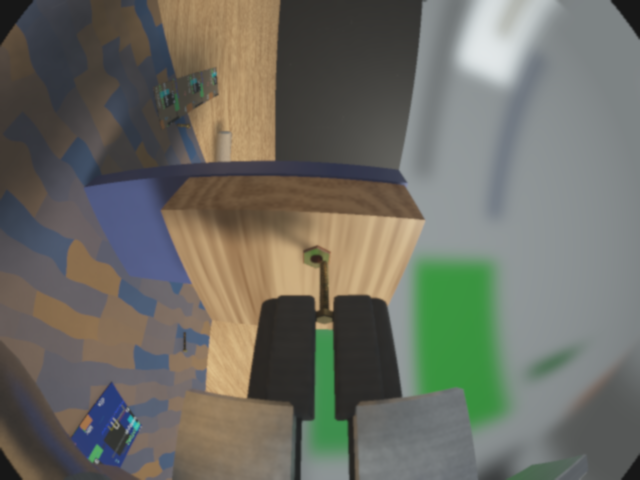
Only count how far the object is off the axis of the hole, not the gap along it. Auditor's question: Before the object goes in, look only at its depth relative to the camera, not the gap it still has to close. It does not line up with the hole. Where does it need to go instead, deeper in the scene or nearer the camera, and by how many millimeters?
Deeper in the scene, 0.9 mm

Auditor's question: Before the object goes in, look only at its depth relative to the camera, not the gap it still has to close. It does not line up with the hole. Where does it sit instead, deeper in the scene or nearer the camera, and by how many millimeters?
Nearer the camera, 0.9 mm

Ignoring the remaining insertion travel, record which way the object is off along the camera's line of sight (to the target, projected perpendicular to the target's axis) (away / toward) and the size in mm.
Toward, 0.9 mm

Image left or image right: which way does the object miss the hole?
Image right
